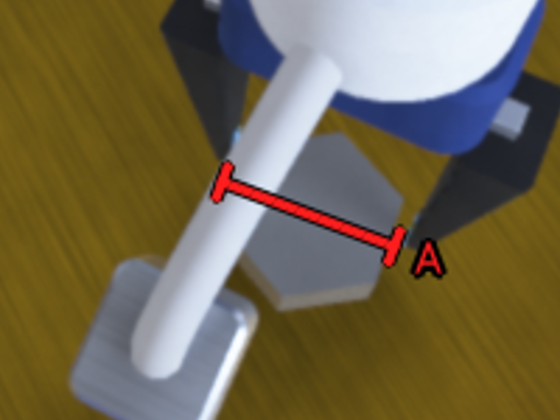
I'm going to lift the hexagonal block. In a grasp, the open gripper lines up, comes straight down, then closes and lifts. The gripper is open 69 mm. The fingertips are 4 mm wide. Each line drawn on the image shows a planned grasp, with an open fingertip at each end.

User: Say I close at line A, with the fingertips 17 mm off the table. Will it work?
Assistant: Yes.
